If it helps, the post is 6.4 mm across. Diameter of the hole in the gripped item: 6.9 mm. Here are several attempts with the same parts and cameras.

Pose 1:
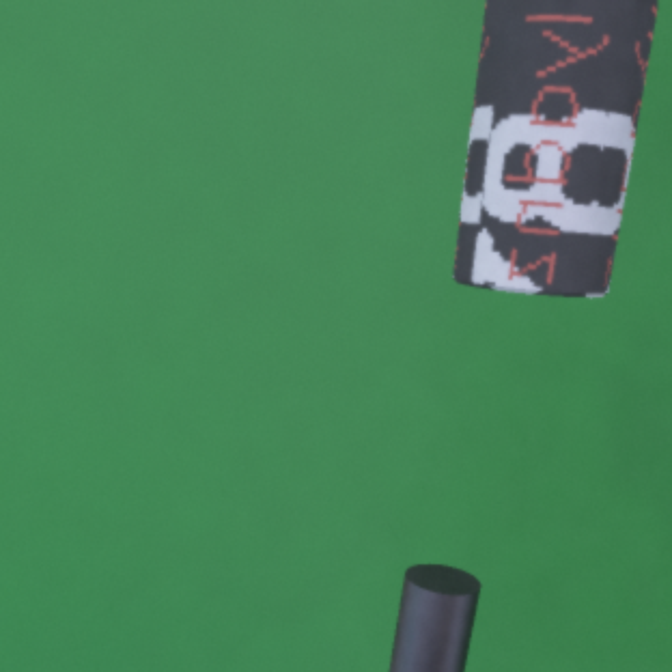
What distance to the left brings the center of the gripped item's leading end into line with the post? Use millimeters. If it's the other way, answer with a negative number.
2.4
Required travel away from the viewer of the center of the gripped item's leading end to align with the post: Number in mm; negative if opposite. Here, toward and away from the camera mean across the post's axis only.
1.3

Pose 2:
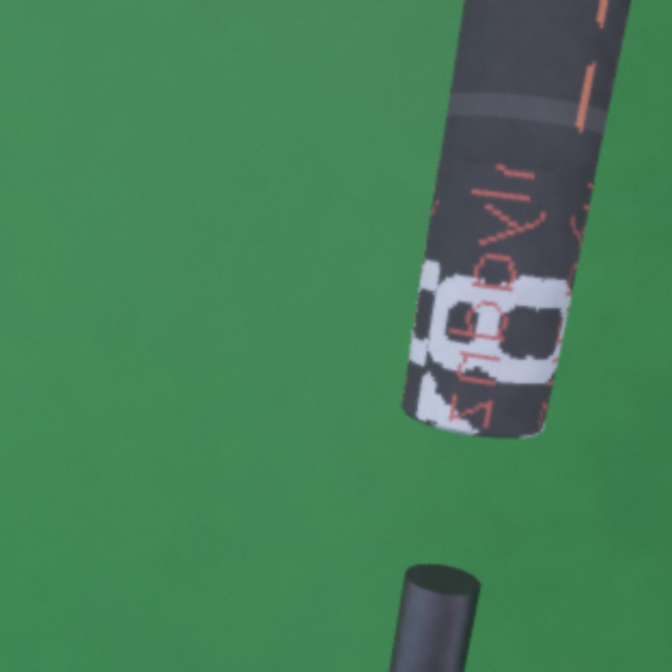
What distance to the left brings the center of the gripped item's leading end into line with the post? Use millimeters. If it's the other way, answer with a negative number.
0.0
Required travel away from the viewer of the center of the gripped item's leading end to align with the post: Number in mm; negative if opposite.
0.0

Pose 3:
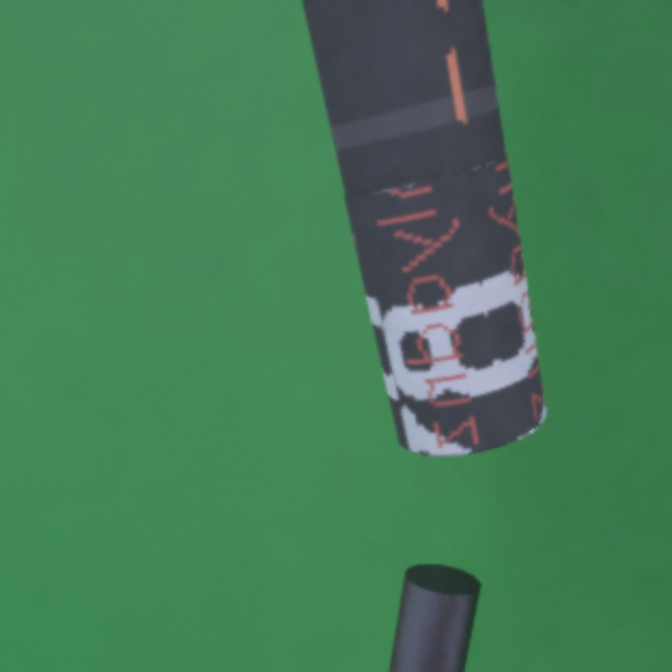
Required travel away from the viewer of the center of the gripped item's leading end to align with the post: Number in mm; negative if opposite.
2.9

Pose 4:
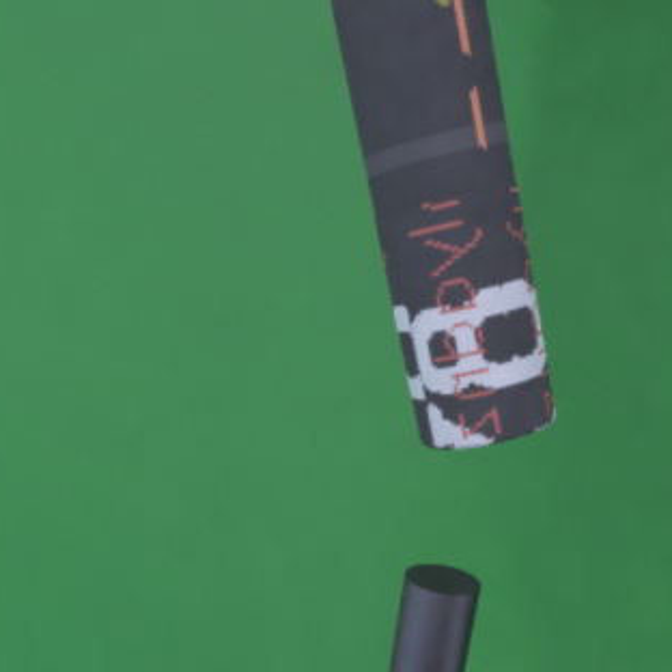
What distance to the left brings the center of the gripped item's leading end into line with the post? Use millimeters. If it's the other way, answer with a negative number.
1.4
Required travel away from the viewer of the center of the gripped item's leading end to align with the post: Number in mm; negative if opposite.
-3.7

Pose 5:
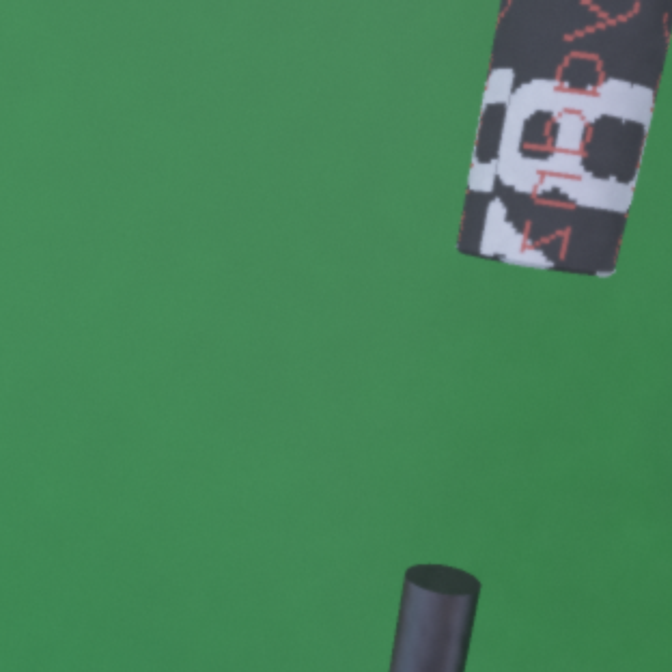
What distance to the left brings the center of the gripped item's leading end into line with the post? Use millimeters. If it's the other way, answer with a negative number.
2.4
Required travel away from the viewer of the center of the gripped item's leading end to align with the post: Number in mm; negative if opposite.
2.7

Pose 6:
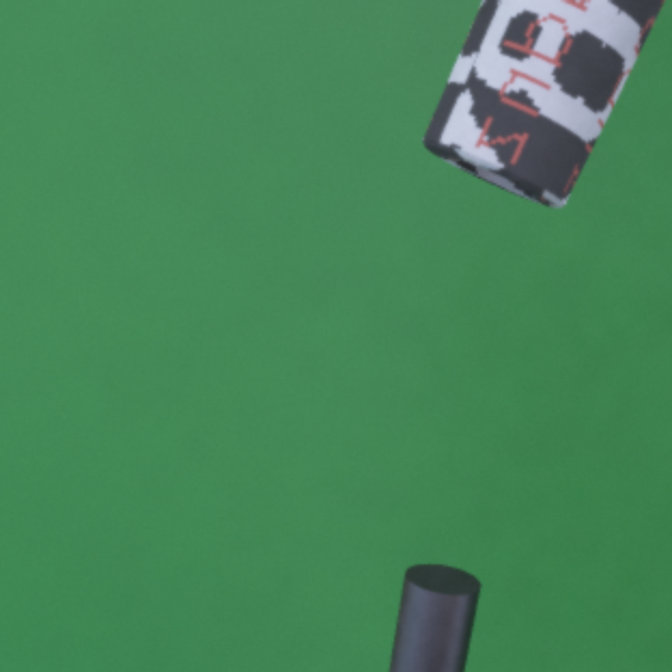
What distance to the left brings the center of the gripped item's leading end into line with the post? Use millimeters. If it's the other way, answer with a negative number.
-1.6
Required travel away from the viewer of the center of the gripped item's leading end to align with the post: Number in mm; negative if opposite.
0.7

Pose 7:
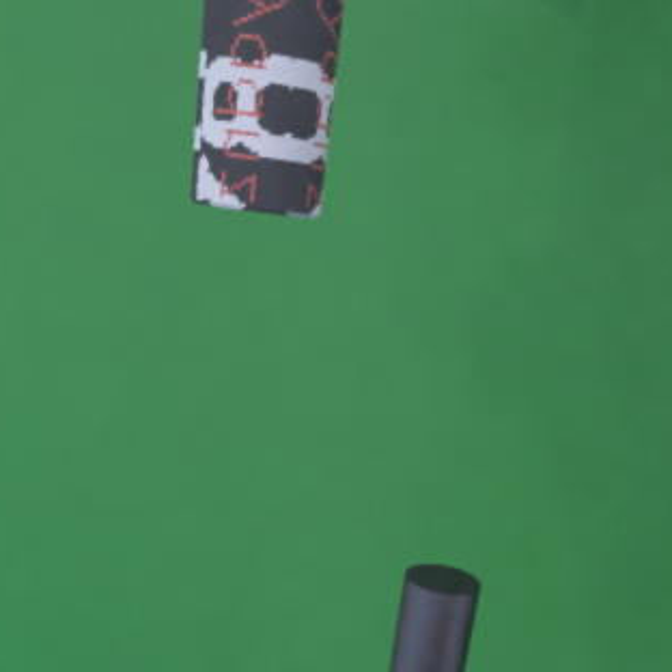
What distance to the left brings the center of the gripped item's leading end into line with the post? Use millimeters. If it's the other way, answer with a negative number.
-19.9
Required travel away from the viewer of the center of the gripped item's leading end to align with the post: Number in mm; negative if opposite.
-12.4

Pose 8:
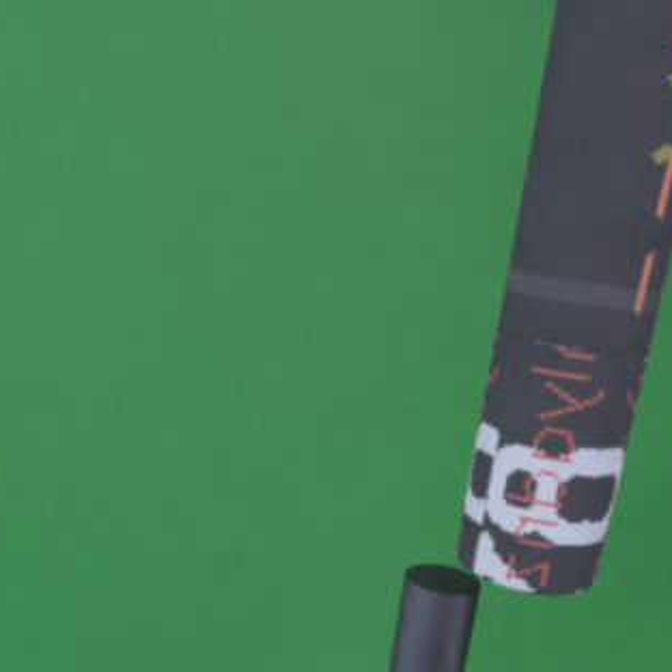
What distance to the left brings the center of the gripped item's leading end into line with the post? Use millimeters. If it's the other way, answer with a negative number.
6.3
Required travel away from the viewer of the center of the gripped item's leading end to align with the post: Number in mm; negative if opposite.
0.6
